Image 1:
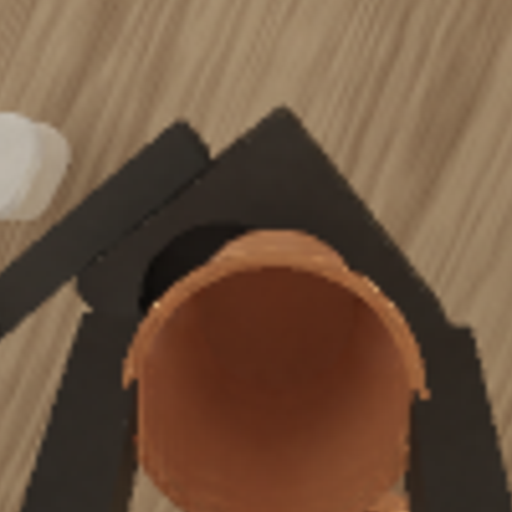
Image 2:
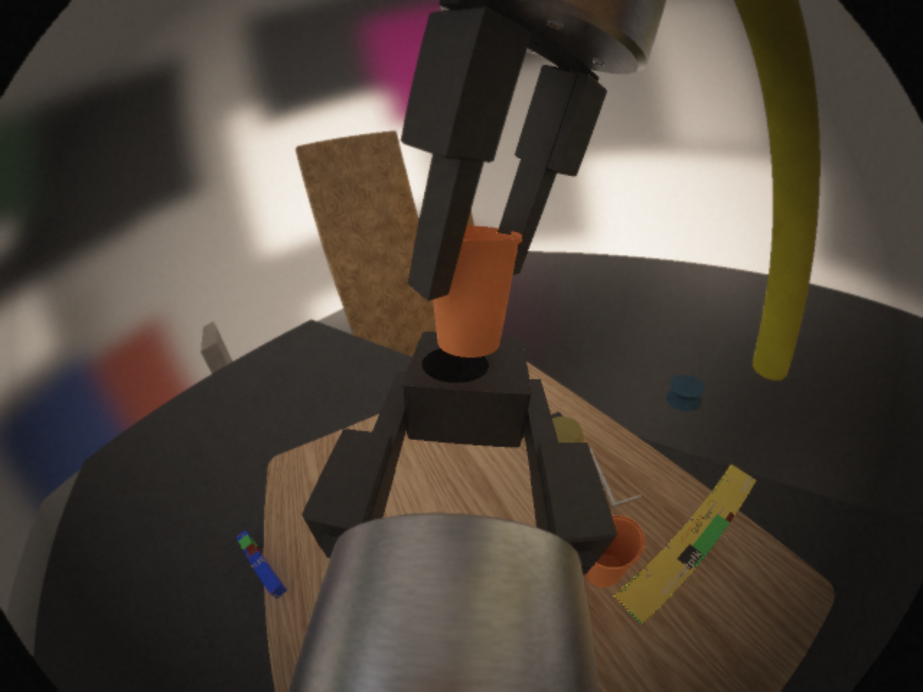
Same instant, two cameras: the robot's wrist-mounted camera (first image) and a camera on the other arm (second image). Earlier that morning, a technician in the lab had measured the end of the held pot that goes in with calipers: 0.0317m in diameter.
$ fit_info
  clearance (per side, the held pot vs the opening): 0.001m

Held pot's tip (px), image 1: x=277, y=311
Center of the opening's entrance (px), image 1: x=223, y=306
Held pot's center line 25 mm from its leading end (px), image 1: x=275, y=345
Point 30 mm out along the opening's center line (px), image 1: x=214, y=347
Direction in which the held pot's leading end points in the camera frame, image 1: [0.04, -0.17, 0.98]
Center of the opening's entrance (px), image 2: x=455, y=363
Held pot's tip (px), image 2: x=468, y=341
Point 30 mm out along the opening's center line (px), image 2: x=456, y=308
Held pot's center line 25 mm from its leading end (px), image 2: x=470, y=295
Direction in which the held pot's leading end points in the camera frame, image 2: [-0.02, 0.86, 0.51]
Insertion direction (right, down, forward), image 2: [-0.02, 0.86, 0.51]
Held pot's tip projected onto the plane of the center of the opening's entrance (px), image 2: x=467, y=354
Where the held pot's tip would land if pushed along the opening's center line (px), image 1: x=277, y=301

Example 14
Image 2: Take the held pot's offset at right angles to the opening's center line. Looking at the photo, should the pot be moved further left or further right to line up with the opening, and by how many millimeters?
Further left, 6 mm

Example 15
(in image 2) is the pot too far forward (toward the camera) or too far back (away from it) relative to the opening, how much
too far back, 9 mm

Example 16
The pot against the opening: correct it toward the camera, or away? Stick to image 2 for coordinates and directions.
toward the camera

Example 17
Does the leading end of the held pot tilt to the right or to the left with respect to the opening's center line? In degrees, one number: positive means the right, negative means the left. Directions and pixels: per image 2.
0
